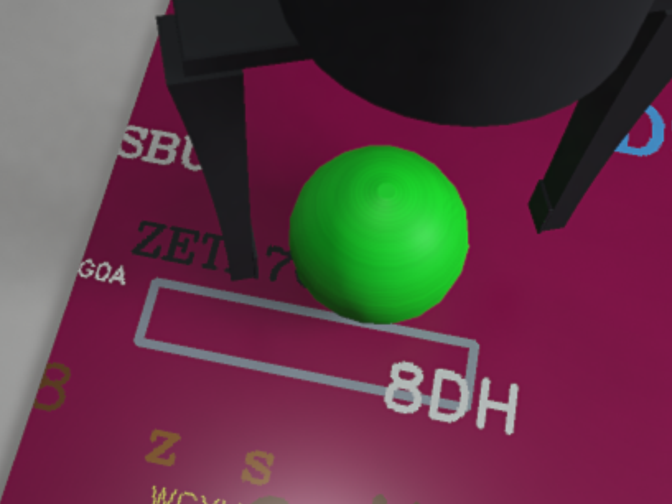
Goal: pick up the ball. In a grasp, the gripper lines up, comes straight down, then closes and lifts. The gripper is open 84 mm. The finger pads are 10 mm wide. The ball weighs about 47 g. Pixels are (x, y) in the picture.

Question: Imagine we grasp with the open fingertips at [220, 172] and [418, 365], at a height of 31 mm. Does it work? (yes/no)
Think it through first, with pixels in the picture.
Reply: Way in: clear.
The fingers overlap it by 17 mm from their tips.
They meet a corner or a slope.
That's too steep for friction to hold.
Answer: no
